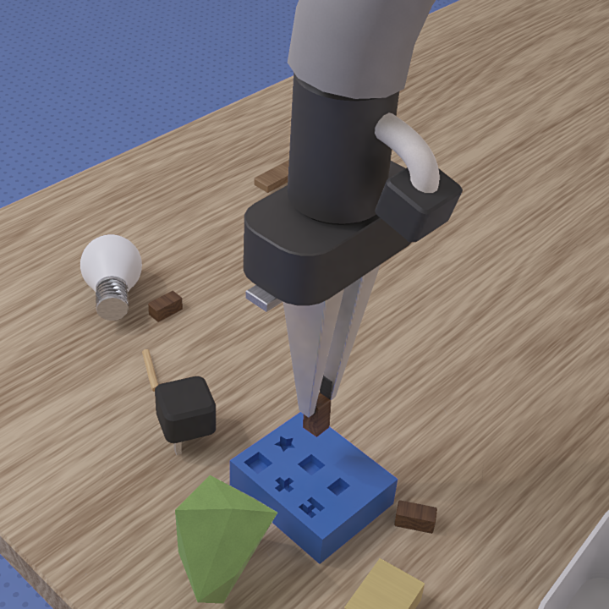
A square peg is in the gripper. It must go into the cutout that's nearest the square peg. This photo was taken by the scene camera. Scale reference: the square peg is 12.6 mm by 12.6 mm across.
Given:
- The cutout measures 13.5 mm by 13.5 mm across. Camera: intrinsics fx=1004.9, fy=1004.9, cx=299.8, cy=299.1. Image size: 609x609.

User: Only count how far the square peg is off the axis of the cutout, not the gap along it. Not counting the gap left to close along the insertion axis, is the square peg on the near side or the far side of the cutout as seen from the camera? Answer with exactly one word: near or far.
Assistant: far
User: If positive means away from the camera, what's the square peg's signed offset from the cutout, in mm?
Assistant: +4.5 mm
